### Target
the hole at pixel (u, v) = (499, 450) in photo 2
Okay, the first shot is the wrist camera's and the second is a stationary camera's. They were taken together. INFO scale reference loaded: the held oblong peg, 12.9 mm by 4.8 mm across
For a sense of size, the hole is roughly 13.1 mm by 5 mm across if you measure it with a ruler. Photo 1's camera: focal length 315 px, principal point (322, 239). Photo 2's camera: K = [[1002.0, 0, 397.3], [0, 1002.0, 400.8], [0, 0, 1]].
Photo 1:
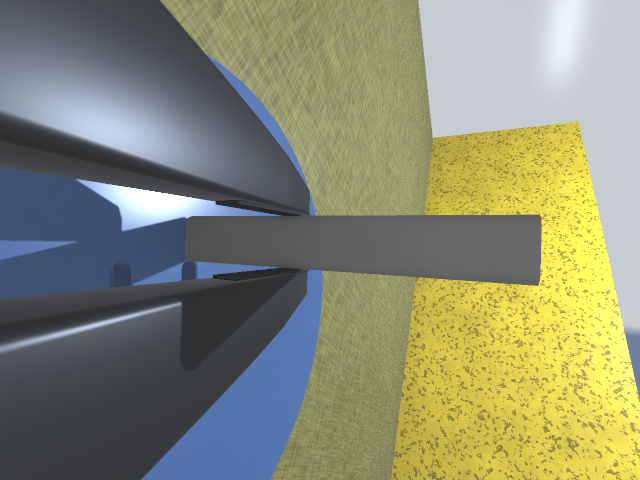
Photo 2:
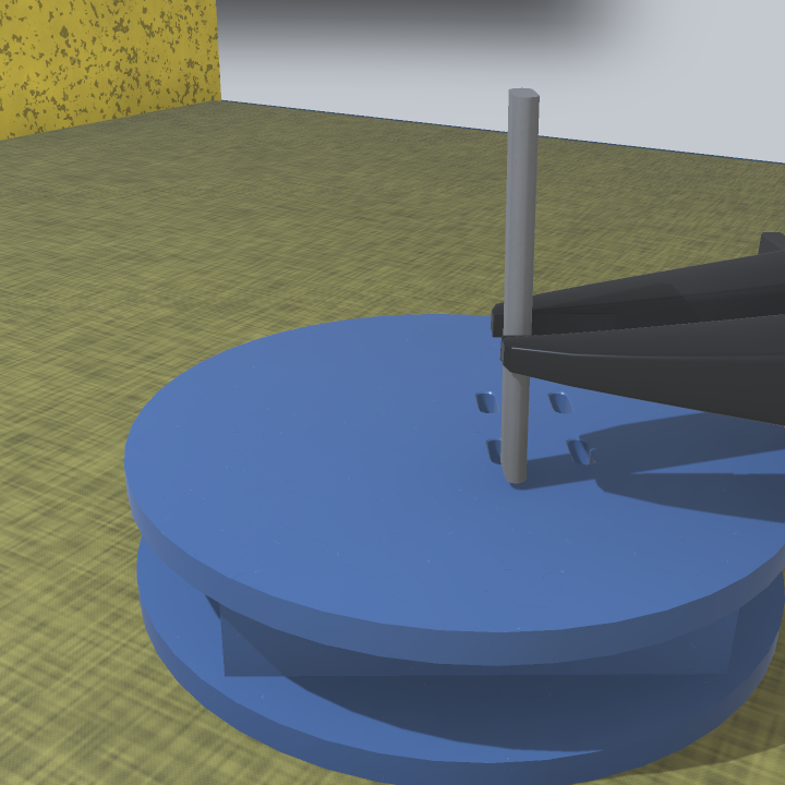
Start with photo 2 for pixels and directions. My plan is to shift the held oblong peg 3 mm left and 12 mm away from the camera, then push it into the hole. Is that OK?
Not yet. Swing the held oblong peg's tail end 2 degrees right, pivoting on its tip. Then make that move, and guide it straight in.
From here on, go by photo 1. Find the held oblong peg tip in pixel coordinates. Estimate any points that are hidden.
(191, 238)
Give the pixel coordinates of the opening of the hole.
(189, 282)
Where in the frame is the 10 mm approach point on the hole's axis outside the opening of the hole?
(215, 285)
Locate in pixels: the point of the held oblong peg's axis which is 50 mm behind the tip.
(361, 244)
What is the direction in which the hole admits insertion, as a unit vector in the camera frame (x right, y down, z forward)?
[-0.90, -0.02, 0.43]
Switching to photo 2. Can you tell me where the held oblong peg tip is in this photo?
(513, 469)
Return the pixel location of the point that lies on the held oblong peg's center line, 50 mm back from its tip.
(519, 257)
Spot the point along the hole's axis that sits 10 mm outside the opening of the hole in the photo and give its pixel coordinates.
(502, 413)
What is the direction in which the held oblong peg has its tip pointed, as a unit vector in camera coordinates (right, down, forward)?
[0.02, 0.91, 0.42]
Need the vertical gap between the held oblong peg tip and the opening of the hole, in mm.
2 mm
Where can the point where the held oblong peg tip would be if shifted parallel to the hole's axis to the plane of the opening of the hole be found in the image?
(512, 476)
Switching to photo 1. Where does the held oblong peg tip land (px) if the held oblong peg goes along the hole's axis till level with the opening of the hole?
(187, 238)
